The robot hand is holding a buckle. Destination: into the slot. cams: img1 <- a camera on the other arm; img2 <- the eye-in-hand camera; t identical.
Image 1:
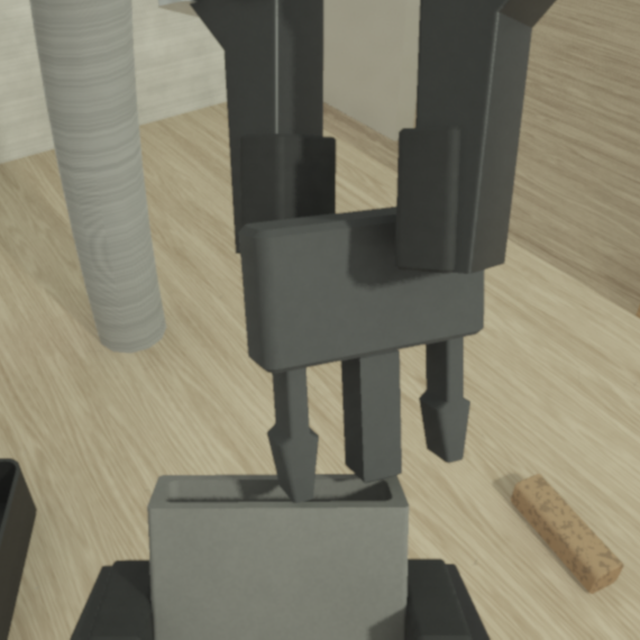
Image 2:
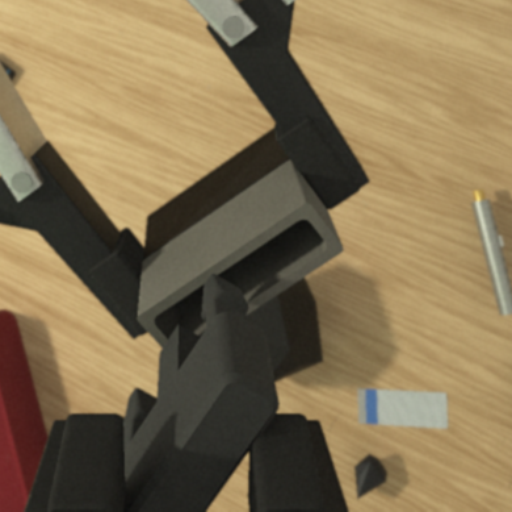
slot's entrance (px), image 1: [277, 490]
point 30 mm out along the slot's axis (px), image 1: [276, 314]

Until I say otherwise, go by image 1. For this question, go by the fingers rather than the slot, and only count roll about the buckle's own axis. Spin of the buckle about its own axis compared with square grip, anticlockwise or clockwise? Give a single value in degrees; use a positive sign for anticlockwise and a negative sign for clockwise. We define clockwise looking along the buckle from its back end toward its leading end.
-32
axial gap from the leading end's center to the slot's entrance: 1.6 mm

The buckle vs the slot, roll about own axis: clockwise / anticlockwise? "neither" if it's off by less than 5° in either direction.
anticlockwise
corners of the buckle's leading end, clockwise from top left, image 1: [278, 484], [441, 443], [464, 459], [294, 504]
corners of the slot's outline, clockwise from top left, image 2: [150, 319], [305, 215], [330, 248], [176, 349]
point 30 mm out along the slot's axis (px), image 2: [251, 375]

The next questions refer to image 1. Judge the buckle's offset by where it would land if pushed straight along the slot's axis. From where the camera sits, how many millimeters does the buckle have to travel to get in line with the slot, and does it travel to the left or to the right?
16.1 mm, to the left
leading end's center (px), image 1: [373, 471]
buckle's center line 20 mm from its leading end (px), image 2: [184, 400]
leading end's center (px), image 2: [183, 345]

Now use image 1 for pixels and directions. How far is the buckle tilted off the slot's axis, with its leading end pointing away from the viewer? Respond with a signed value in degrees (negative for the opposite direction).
+5

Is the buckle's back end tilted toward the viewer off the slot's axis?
yes

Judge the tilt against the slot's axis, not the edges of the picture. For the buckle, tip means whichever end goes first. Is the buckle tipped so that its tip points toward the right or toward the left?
Its tip points toward the right.

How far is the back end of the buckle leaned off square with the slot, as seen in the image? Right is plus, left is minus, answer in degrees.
-3°
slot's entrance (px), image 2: [239, 284]
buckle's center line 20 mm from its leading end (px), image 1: [369, 361]
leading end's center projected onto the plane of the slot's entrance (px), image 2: [183, 341]

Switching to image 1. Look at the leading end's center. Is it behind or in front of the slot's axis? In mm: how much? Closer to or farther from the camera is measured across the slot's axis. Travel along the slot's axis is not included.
4.9 mm behind
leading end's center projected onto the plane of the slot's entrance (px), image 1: [373, 480]

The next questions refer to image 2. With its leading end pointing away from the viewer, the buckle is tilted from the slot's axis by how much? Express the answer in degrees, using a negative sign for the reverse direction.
+5

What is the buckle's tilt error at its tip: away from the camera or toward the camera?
The tip is off by 5° away from the camera.
